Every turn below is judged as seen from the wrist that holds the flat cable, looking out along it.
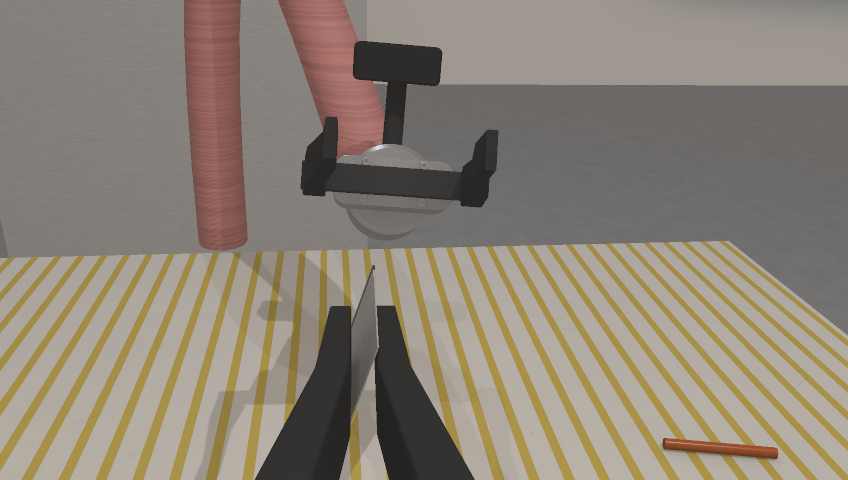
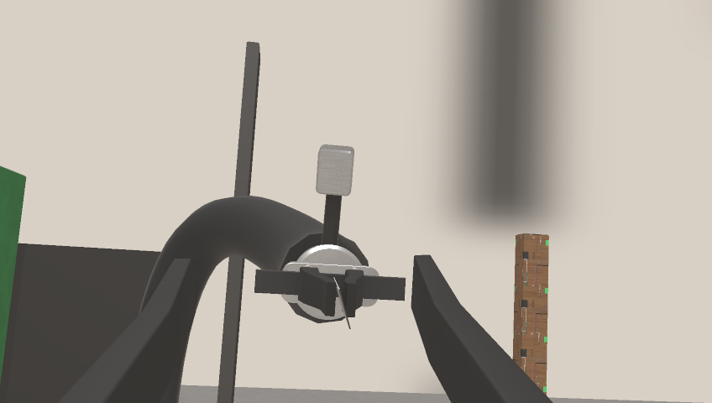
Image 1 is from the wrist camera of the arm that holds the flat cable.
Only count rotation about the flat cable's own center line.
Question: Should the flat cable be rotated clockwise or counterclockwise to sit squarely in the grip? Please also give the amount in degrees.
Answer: counterclockwise, 19°
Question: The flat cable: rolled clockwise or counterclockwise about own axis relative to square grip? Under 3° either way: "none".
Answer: clockwise
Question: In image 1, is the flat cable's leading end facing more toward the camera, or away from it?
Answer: away
